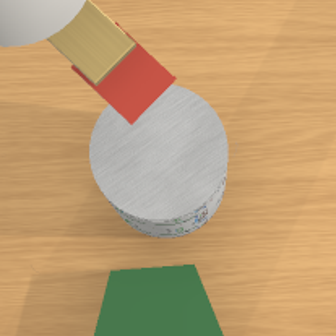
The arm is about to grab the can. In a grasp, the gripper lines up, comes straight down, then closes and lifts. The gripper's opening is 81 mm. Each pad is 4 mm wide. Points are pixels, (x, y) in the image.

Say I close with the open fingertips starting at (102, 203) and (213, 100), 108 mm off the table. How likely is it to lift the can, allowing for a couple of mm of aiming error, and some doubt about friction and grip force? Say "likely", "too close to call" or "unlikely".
too close to call
